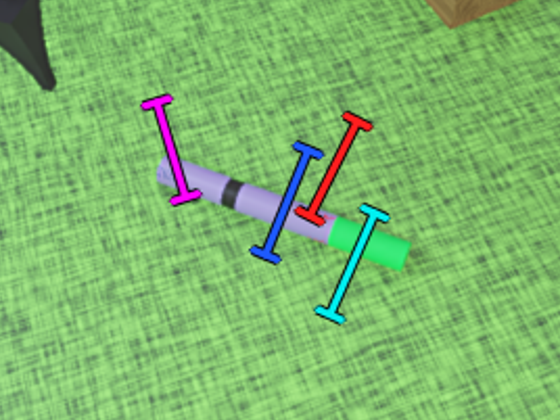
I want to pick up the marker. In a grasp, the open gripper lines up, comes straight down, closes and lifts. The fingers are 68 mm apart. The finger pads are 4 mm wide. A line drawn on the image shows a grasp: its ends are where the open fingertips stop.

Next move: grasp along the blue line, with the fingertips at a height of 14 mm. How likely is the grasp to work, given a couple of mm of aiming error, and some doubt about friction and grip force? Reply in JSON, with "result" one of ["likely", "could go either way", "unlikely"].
{"result": "unlikely"}
